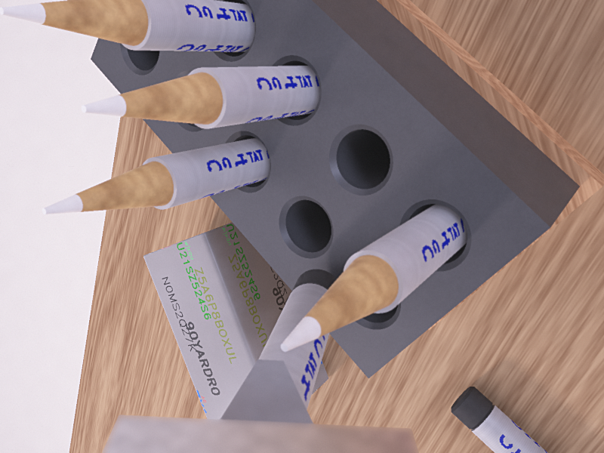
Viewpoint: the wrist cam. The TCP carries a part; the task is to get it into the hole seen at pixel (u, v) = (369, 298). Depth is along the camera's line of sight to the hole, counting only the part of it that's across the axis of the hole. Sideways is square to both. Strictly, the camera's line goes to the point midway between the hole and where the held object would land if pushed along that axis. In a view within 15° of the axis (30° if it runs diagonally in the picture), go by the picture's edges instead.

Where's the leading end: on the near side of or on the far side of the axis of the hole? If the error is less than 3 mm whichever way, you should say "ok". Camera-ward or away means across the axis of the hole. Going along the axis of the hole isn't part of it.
far side
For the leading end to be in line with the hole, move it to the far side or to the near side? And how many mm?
10 mm to the near side
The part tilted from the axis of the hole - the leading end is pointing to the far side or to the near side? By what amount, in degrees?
15° to the far side
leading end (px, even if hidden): (318, 288)
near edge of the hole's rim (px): (389, 284)
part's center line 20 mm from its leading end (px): (305, 323)
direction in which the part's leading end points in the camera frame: [0.20, -0.33, 0.92]
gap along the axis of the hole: 4 mm
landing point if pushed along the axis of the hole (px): (325, 284)
